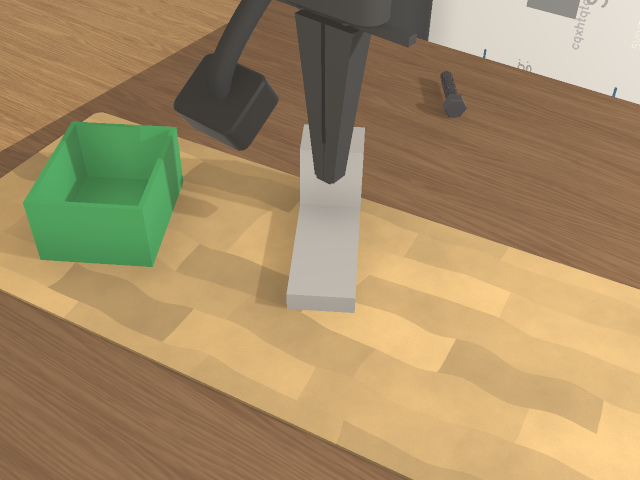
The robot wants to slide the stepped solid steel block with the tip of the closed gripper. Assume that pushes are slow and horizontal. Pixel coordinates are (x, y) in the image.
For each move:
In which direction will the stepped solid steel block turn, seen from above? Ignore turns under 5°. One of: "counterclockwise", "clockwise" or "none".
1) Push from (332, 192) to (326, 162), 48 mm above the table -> none
